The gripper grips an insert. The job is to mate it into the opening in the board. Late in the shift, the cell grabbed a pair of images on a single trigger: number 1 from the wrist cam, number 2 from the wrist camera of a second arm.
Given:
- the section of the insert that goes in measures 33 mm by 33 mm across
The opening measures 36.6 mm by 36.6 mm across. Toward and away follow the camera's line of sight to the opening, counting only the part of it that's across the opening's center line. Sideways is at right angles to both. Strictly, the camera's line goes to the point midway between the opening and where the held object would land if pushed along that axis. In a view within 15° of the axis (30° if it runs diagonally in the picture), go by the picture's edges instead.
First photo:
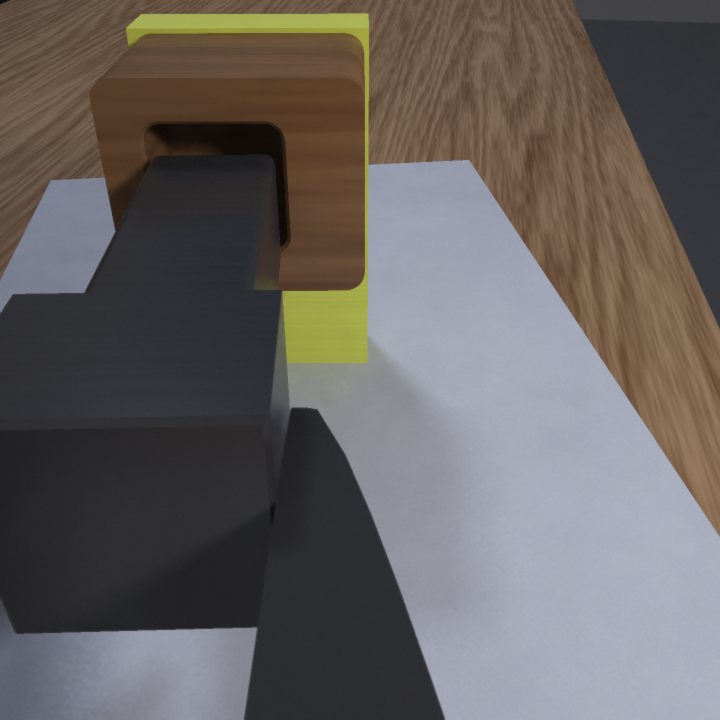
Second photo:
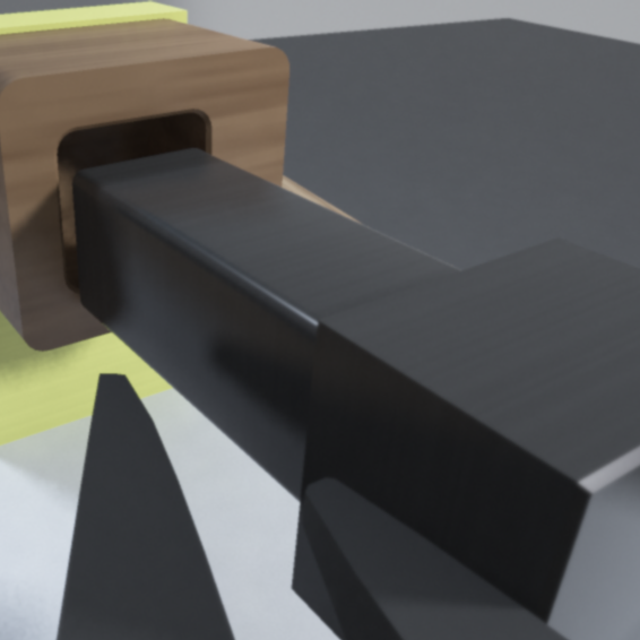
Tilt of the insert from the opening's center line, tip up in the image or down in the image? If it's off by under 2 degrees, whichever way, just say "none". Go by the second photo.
none
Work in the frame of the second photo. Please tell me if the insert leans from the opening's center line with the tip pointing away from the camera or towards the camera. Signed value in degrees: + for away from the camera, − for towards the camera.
-1
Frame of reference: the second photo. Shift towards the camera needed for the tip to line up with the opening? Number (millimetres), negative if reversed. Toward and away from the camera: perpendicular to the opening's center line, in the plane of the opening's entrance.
3.6
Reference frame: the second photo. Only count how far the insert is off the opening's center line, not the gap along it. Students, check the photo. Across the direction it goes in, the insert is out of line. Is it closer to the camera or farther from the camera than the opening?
Farther
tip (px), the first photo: [218, 212]
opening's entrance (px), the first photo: [217, 191]
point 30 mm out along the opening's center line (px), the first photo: [199, 240]
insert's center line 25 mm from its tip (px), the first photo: [206, 254]
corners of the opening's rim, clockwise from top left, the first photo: [140, 125], [280, 125], [288, 251], [160, 251]
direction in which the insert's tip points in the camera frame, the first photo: [-0.03, -0.57, 0.82]
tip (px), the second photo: [141, 229]
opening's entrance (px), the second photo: [138, 203]
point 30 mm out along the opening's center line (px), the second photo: [210, 250]
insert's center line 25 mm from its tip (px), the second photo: [203, 269]
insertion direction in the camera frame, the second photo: [-0.50, -0.43, 0.75]
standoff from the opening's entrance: 1.6 mm
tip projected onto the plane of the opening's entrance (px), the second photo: [138, 226]
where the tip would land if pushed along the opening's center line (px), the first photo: [219, 210]
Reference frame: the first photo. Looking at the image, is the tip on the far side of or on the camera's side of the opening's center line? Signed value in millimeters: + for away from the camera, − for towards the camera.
5.3
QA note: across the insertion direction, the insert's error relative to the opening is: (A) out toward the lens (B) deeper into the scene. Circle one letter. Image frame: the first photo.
B
